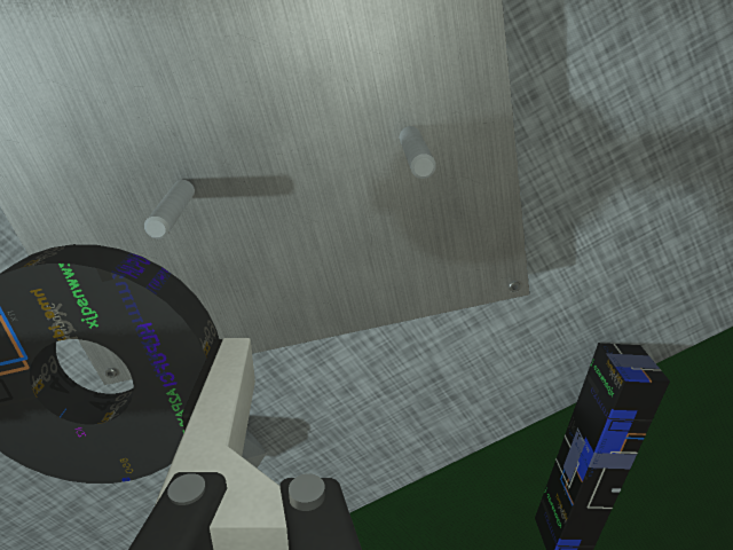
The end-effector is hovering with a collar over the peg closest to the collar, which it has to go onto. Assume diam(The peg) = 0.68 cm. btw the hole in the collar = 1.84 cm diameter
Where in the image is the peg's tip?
[155, 228]
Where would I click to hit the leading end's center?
[103, 354]
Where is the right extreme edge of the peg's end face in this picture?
[165, 228]
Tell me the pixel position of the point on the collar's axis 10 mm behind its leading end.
[82, 382]
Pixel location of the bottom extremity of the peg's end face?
[157, 237]
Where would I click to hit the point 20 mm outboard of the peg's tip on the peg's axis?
[132, 262]
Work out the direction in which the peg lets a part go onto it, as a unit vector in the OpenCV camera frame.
[-0.05, -0.47, 0.88]
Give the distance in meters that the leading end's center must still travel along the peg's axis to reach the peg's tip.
0.050 m
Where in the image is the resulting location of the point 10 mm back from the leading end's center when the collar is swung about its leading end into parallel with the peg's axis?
[83, 387]
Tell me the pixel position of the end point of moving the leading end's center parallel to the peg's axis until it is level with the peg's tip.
[169, 247]
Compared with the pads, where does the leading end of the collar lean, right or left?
left
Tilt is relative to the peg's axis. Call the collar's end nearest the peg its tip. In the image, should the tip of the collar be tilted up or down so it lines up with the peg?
up
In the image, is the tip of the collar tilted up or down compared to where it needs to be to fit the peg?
down
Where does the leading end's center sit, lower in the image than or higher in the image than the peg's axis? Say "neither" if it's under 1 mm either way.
lower
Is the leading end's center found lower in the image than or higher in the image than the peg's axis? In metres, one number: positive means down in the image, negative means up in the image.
0.006
